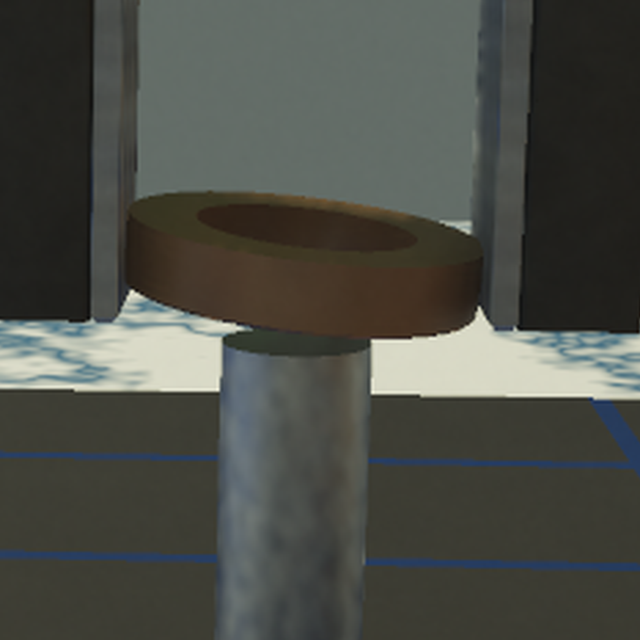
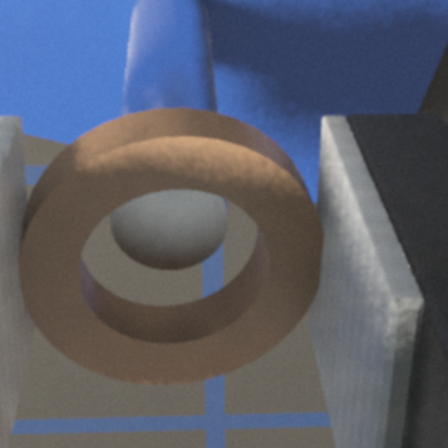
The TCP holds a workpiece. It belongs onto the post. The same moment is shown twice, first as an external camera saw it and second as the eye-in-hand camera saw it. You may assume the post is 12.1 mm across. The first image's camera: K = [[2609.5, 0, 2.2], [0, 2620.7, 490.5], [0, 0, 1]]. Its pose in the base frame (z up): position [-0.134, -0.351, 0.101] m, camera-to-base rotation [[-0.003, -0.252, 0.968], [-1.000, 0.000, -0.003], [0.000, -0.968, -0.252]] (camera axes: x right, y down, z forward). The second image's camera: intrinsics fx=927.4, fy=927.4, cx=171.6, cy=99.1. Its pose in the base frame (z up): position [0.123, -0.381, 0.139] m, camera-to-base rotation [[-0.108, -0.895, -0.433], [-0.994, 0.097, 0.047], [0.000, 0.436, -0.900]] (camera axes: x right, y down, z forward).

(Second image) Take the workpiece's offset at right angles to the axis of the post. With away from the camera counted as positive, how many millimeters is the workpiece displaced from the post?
-0.8 mm

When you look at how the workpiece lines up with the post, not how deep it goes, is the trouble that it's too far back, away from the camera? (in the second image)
No
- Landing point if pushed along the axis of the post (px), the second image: [168, 214]
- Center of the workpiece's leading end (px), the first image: [297, 295]
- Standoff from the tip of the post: 0.0035 m
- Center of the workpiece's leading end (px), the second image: [168, 234]
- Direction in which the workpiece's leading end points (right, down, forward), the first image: [-0.09, 0.95, 0.29]

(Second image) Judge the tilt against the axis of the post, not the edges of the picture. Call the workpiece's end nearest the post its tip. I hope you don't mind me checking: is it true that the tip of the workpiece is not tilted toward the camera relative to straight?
No

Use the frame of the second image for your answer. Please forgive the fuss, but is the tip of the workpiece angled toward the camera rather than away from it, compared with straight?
Yes
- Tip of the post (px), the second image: [169, 221]
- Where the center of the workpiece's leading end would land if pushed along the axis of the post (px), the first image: [296, 339]
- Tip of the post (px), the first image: [296, 341]

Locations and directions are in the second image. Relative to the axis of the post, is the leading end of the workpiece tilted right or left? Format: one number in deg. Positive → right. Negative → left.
-6
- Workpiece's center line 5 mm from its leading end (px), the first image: [305, 234]
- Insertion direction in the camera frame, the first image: [0.00, 0.97, 0.25]
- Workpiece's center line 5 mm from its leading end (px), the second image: [173, 266]
